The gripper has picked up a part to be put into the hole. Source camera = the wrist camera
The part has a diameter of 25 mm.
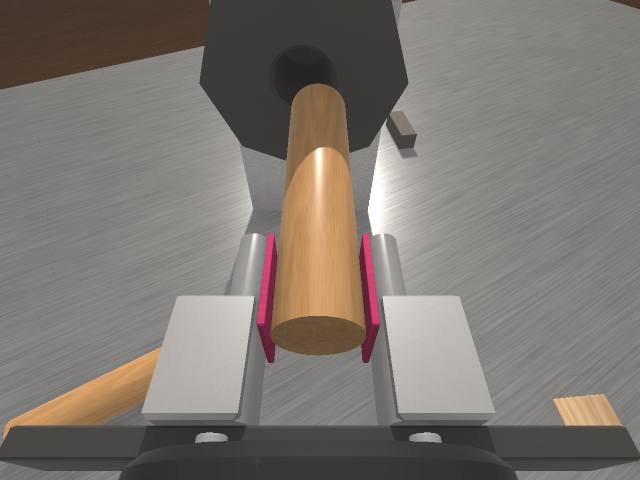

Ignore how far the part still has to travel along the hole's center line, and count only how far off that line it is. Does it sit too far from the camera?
Yes.
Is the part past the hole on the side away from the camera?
Yes
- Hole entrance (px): (303, 81)
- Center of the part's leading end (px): (318, 110)
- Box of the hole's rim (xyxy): [272, 49, 333, 110]
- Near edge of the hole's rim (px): (303, 49)
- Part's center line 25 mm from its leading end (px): (318, 142)
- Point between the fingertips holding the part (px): (318, 258)
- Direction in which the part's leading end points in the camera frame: [0.00, -0.78, 0.62]
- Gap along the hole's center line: 16.5 mm
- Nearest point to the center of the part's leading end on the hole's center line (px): (302, 99)
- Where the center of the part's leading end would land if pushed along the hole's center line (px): (318, 92)
